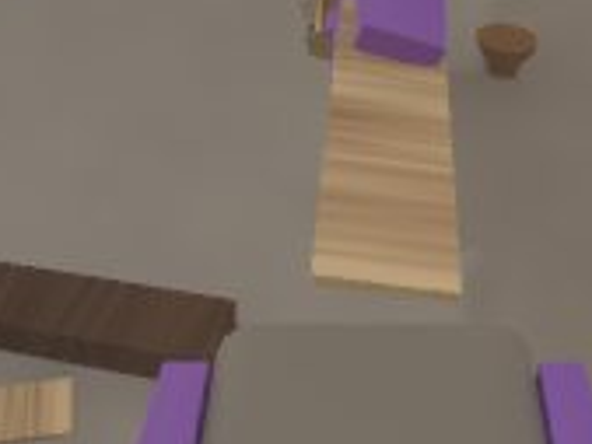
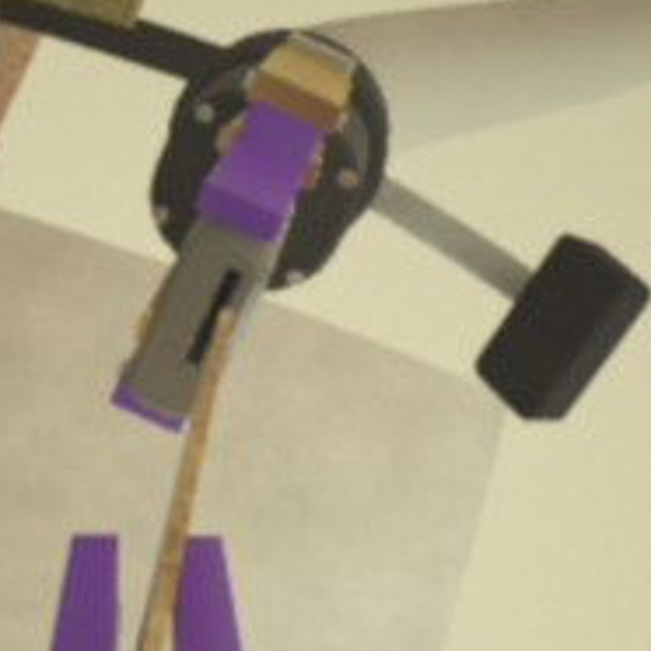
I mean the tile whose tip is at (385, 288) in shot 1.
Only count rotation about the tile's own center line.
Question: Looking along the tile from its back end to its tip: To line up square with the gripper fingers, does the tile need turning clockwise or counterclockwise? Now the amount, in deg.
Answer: 12° counterclockwise

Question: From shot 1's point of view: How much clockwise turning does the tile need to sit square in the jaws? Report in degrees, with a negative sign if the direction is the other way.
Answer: +12

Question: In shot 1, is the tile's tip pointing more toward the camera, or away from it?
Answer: Toward

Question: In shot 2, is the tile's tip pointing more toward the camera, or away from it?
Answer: Away

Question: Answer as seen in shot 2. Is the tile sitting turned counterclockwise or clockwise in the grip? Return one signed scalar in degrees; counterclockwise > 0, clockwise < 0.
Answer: -12
